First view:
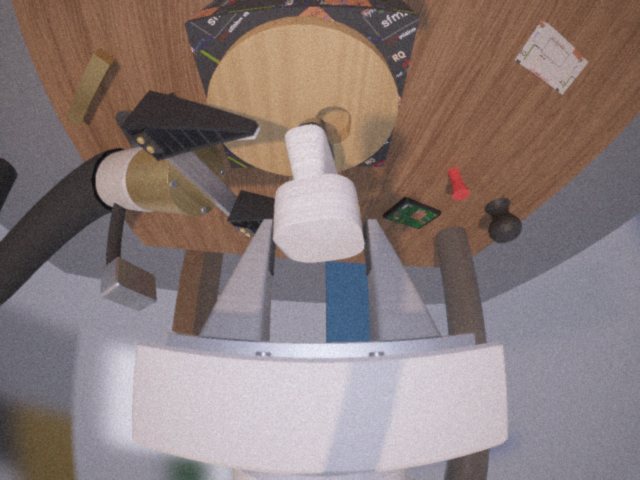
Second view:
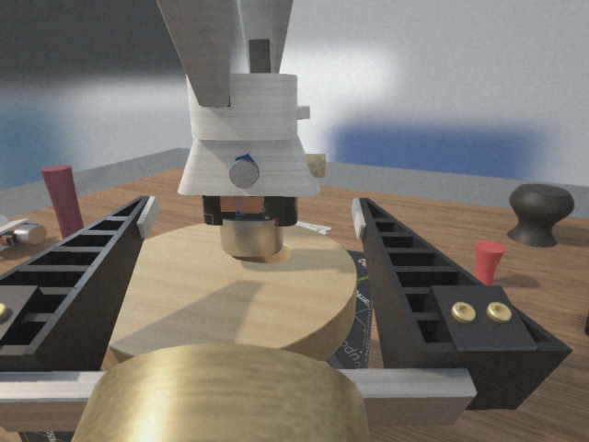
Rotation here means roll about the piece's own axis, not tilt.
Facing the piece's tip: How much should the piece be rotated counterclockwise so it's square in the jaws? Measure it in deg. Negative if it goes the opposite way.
+14

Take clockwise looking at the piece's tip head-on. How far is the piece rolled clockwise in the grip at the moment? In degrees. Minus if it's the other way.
+14
